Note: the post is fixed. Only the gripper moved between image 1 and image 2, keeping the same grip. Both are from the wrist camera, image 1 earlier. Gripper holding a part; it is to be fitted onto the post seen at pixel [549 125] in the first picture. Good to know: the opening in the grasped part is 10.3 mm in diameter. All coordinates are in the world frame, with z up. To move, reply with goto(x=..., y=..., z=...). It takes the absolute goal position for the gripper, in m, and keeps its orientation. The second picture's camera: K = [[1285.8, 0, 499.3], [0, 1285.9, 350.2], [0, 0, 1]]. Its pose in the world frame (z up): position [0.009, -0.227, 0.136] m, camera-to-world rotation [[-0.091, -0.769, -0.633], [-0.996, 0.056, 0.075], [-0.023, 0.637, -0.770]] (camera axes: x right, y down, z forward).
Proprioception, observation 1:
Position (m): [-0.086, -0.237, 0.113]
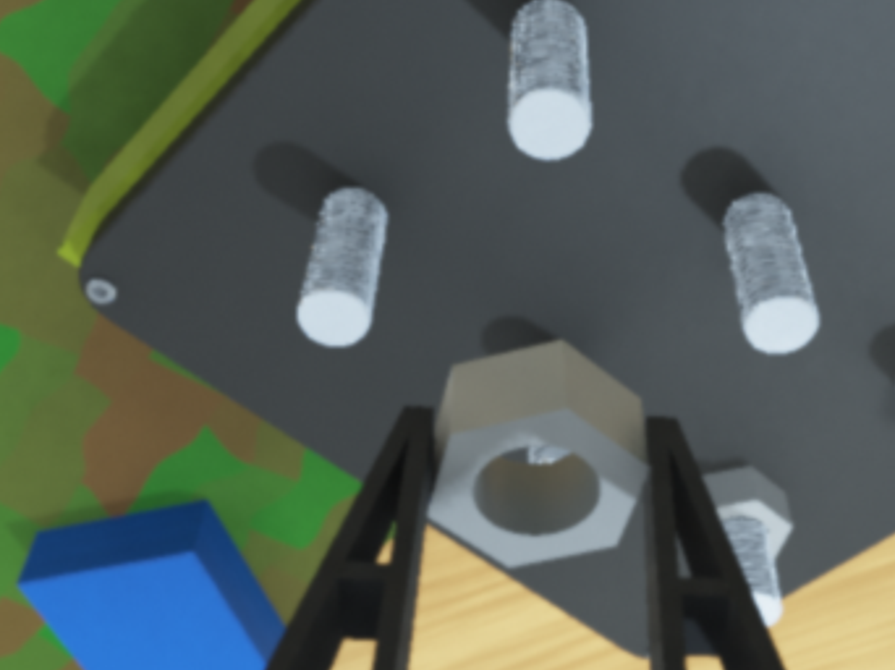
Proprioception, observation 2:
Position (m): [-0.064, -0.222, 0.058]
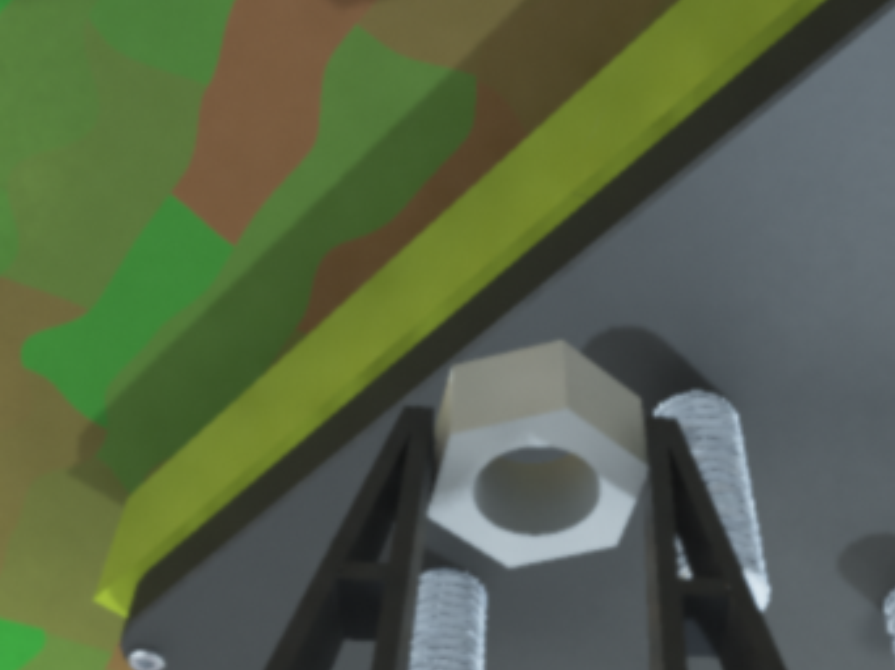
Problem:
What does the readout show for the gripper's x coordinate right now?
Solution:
-0.064 m
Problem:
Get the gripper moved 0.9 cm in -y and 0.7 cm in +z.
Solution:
goto(x=-0.064, y=-0.231, z=0.065)
